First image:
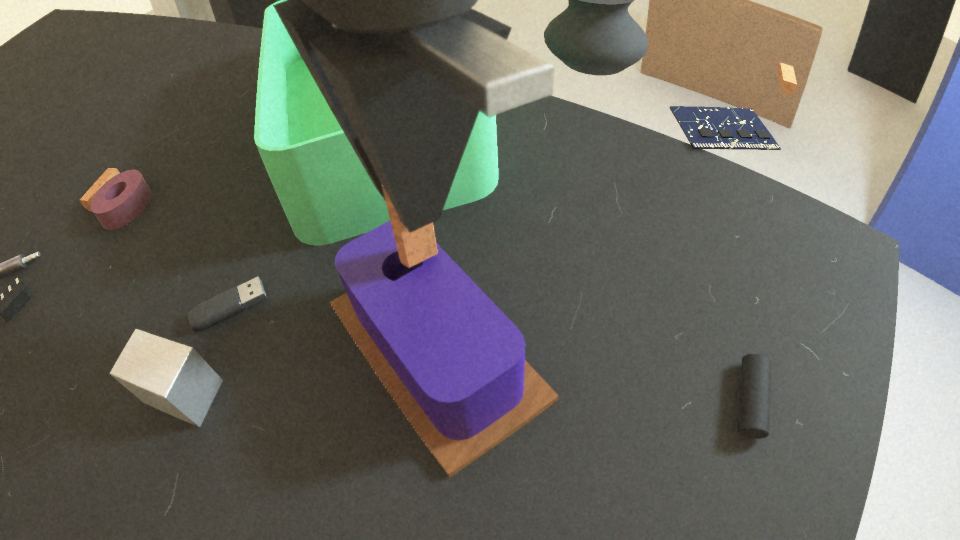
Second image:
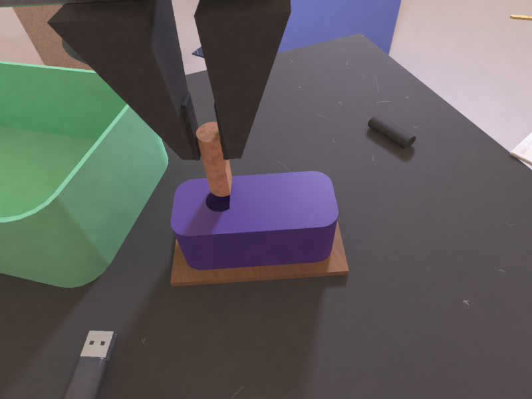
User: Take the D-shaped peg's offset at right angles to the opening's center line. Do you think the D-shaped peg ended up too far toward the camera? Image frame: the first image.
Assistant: No
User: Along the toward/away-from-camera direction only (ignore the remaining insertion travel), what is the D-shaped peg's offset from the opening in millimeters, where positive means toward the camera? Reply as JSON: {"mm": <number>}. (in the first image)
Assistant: {"mm": -1}
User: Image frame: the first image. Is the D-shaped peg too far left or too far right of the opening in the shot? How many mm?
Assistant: Right, 7 mm
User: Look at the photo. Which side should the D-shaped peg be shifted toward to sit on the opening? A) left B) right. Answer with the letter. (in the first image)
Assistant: A
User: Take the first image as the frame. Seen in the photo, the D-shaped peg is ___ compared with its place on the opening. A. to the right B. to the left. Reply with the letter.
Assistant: A
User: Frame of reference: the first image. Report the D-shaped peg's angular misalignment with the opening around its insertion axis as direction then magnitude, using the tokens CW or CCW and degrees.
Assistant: CW 3.9
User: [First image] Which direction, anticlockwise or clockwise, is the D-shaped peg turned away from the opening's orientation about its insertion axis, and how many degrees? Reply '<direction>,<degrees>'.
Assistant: clockwise,3.9
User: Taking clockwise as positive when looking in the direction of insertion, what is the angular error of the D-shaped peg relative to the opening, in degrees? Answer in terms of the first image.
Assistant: 3.9°
